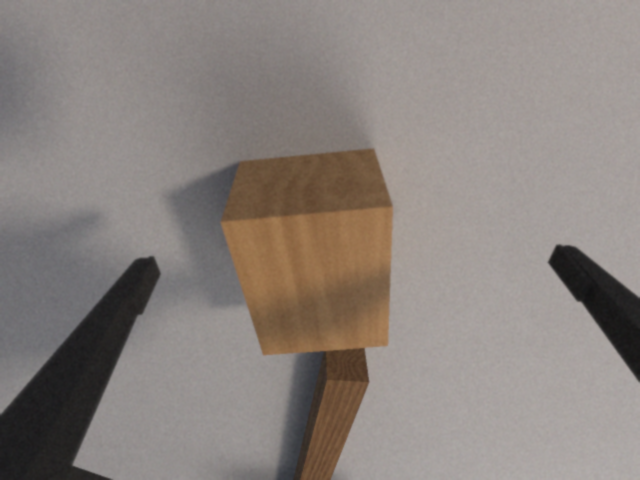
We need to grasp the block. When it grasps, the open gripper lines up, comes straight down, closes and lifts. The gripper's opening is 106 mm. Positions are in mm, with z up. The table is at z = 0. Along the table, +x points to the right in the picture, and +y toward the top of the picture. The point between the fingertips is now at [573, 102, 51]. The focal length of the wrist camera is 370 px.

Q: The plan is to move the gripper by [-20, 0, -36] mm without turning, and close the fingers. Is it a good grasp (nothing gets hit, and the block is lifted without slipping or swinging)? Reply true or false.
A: true
